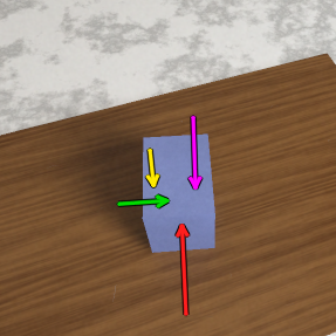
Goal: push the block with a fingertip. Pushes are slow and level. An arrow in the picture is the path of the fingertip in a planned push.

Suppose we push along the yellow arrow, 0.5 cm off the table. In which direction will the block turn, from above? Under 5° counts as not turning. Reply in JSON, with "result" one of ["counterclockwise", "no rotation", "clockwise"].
{"result": "counterclockwise"}

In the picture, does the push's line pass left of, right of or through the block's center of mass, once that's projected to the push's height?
Left of it

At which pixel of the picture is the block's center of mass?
(179, 194)

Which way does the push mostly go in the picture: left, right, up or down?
down
